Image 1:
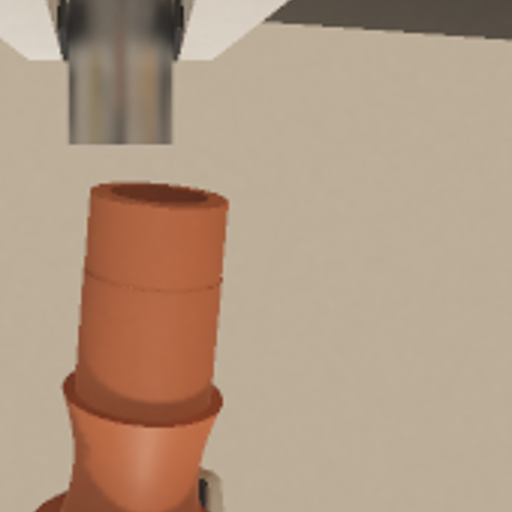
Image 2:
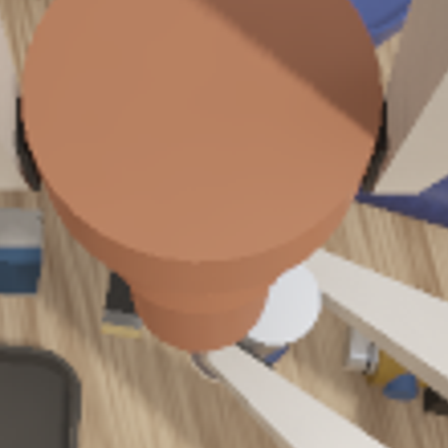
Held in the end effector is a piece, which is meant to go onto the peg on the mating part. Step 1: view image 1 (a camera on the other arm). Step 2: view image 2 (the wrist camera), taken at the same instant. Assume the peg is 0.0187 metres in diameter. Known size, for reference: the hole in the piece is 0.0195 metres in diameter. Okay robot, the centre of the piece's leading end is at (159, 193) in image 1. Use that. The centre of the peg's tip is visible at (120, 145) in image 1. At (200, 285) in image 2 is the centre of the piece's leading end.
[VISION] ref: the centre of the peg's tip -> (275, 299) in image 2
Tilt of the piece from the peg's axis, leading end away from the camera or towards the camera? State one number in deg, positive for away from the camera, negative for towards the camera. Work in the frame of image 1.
-8
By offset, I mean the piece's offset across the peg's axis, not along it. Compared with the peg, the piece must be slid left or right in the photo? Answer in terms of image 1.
Left
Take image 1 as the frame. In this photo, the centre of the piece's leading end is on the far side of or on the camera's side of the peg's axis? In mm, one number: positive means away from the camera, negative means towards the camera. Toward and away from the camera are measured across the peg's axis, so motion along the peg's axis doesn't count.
14.6
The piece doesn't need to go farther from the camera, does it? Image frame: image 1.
No, it doesn't.
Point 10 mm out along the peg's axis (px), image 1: (120, 201)
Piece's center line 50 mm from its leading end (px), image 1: (138, 436)
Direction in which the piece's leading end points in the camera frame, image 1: [0.08, -0.99, -0.11]
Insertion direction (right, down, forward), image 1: [0.00, -1.00, 0.02]
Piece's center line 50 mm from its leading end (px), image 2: (201, 196)
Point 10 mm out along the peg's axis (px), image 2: (282, 292)
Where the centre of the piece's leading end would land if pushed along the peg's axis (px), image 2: (196, 291)
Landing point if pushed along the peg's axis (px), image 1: (159, 147)
